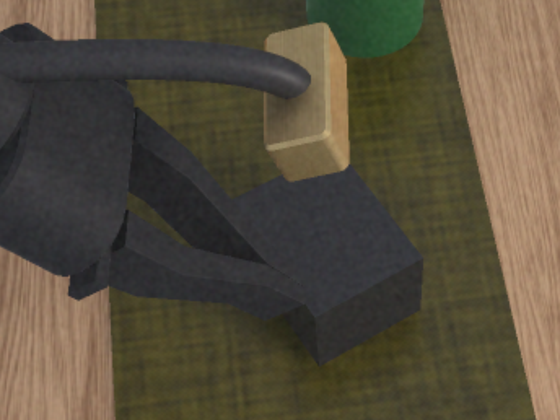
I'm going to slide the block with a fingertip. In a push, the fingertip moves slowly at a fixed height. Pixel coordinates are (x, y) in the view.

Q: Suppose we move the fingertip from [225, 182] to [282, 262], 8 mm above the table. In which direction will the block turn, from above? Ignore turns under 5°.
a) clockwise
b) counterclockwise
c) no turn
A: b
